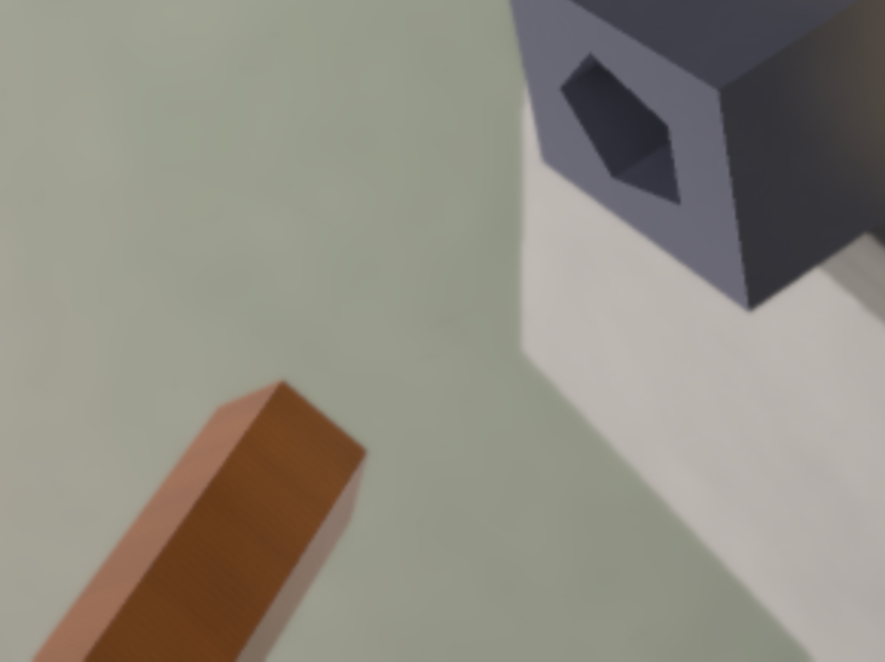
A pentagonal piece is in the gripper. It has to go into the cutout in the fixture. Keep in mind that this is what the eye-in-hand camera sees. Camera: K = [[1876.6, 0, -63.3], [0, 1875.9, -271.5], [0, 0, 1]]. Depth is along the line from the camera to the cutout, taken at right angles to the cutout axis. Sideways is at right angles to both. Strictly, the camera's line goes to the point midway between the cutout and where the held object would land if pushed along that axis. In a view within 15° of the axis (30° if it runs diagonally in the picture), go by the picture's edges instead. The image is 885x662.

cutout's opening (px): [621, 129]
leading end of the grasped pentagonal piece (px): [295, 449]
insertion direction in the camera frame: [0.86, -0.43, 0.26]
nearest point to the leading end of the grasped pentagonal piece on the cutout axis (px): [250, 365]
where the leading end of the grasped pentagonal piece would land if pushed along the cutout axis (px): [664, 207]

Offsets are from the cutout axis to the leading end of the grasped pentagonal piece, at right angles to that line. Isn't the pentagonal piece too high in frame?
No

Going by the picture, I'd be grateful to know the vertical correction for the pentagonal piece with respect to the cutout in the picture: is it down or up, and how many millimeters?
Up, 4.7 mm

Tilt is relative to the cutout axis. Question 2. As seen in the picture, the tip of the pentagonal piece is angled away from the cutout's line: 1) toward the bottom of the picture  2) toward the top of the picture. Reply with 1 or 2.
2

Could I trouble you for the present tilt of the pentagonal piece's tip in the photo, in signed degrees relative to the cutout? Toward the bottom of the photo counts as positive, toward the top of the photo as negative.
-16°

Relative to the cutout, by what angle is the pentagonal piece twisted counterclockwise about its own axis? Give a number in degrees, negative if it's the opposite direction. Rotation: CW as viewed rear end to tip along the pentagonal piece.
-15

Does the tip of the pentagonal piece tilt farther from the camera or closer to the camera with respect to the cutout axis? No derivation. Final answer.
farther

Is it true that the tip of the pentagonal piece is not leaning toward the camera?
Yes
